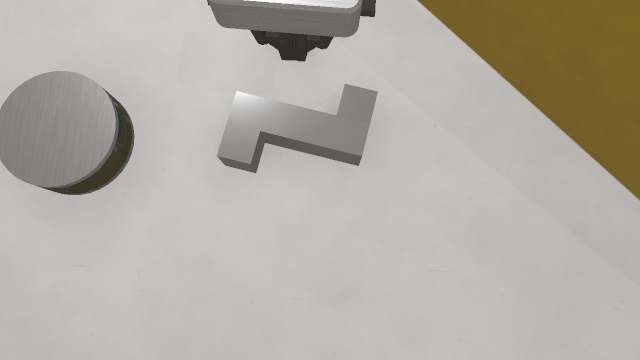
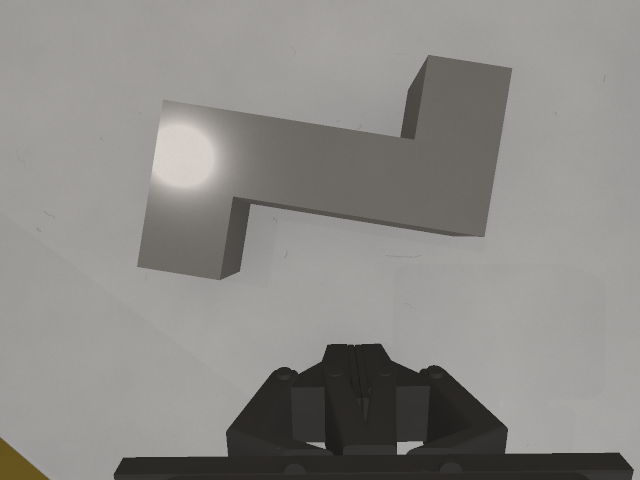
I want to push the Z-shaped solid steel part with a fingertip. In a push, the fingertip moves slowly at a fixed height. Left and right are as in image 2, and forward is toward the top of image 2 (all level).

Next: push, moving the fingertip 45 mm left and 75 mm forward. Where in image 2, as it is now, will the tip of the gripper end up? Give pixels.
[223, 153]

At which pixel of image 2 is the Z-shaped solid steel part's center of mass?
[323, 175]

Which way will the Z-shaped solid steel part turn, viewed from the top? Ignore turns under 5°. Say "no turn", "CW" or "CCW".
CW

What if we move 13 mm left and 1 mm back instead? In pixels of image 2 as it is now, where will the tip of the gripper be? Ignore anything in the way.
[316, 371]
